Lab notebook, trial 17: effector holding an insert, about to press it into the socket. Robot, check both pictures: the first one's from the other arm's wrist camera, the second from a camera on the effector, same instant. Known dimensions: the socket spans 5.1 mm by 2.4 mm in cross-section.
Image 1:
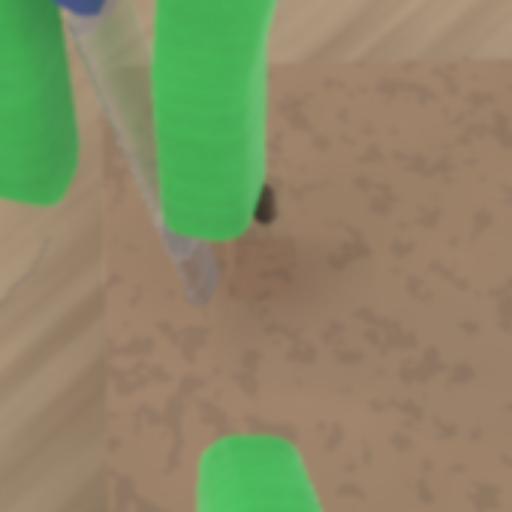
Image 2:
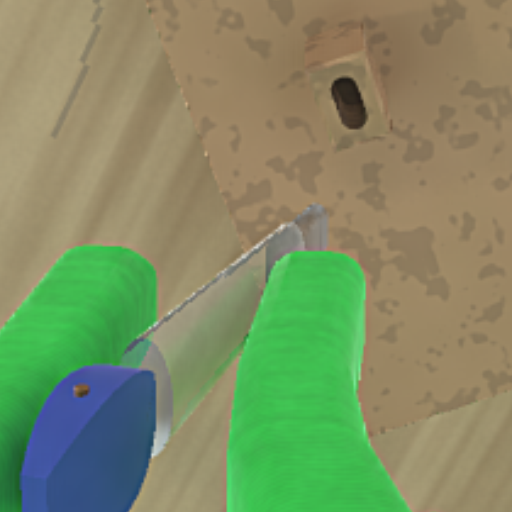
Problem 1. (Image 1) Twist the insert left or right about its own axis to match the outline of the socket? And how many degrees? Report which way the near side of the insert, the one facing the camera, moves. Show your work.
Across its leading end, its midline runs from (194, 287) to (215, 288)
Matched to the socket, that would run from (193, 289) to (215, 285)
So it's rolled about 19° left
=> Right, 19 degrees
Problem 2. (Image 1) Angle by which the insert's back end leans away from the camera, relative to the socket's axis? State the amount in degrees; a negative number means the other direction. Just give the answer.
7
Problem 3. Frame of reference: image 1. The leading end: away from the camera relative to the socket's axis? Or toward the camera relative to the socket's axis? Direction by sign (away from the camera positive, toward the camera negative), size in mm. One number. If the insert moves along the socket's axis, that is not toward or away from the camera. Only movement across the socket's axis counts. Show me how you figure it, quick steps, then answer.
Image 1: leading end at (204, 287), socket at (263, 203)
Image 2: leading end at (317, 228), socket at (349, 103)
Let g be the gap along the axis, d the offset away from image 1's camera, and s the offset to the right in image 1
s ≈ -4.6 mm
In image 1 it looks -8.7 mm out along the axis: 0.6 g + 0.8 d + 0.02 s = -8.7
In image 2 it looks 11.1 mm out along the axis: 0.3 g - 0.95 d - 0.07 s = 11.1
Solving: g = 0.5 mm, d = -11.2 mm
=> -11.2
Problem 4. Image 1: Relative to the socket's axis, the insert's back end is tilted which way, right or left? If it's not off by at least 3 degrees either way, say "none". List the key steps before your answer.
Leading end at (204, 287)
30 mm back along its center line: (113, 44)
If it were straight, that would be at (226, 74)
The difference has a component of 118.9 px left
At about 12.93 px/mm, that's 118.9 / 12.93 = 9.2 mm
Its back end leans asin(9.2 / 30) = 18° that way, so its leading end points right
=> Left
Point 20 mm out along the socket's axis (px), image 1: (284, 67)
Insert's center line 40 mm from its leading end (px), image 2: (101, 441)
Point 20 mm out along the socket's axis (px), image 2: (355, 184)
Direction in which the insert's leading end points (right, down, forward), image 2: [0.23, -0.20, 0.95]
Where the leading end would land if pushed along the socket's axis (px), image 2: (317, 225)
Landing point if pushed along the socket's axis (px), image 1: (204, 291)
